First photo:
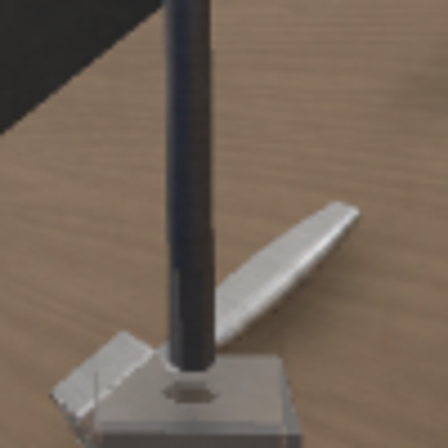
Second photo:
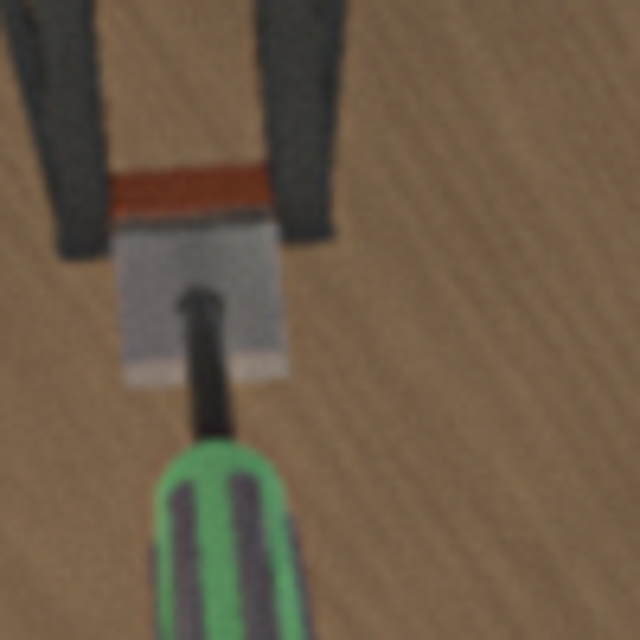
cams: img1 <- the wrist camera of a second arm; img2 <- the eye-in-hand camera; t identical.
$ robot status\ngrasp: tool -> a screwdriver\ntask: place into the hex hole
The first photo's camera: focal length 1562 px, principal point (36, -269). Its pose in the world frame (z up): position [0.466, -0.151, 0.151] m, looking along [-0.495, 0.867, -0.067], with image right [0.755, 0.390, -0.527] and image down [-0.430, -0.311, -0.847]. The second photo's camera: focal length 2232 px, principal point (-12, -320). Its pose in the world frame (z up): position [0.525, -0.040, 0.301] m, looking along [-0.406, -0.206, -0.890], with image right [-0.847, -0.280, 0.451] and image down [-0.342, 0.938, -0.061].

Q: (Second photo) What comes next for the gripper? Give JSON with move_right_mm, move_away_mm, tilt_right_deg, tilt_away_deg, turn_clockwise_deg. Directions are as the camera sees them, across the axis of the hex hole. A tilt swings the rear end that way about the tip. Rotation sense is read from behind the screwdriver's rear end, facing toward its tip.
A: {"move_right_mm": 0.0, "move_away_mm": 0.2, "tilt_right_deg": 0, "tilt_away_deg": 0, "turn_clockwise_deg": 0}
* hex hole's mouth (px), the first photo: (192, 392)
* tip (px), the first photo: (191, 365)
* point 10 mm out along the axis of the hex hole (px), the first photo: (191, 290)
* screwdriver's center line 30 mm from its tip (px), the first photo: (188, 60)
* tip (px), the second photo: (201, 313)
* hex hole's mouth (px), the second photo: (200, 306)
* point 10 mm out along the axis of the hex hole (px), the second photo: (204, 340)
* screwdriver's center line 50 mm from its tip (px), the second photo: (222, 517)
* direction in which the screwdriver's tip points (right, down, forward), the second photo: [0.06, -0.10, 0.99]
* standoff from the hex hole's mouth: 2.8 mm
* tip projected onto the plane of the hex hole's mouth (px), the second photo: (200, 304)
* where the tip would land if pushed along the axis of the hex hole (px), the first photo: (192, 393)
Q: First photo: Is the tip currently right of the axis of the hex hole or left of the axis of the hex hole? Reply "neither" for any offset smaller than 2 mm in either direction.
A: neither
